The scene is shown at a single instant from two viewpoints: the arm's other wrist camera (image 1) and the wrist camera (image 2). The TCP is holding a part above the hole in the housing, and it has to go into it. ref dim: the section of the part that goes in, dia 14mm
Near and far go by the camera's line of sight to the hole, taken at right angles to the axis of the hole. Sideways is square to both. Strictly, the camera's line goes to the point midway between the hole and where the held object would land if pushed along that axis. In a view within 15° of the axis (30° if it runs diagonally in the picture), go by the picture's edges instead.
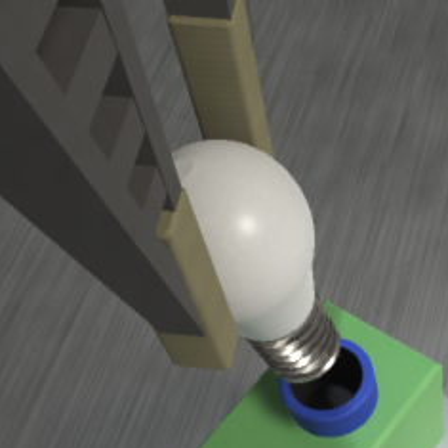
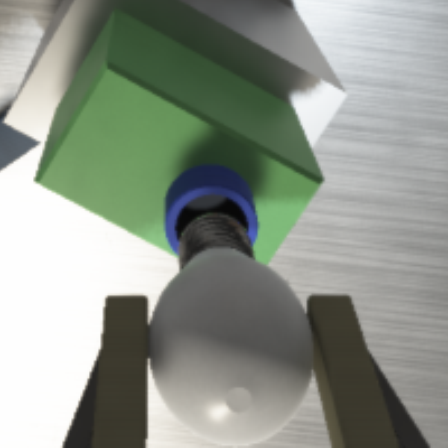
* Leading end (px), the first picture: (305, 350)
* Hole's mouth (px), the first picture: (325, 376)
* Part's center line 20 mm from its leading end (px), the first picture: (256, 279)
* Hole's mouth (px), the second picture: (211, 227)
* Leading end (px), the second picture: (214, 248)
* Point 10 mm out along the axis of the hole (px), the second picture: (215, 260)
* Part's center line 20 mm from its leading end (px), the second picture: (224, 309)
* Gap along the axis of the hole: 9.4 mm
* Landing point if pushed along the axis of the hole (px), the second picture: (211, 218)
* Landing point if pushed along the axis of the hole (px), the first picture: (315, 377)

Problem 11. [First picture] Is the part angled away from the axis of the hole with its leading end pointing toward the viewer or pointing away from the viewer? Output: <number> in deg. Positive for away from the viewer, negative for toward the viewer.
-3.9

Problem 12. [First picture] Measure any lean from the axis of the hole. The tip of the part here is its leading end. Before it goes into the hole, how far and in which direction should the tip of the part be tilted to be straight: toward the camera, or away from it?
3.9° away from the camera

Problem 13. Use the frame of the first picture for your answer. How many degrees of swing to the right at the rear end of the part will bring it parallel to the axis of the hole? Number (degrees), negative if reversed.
8.2

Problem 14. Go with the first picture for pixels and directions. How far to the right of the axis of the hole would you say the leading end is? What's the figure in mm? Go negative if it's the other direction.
-1.8

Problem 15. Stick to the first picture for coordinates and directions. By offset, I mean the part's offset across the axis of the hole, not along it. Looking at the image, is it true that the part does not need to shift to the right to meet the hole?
No

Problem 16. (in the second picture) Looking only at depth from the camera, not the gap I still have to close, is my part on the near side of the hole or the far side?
It's on the near side.
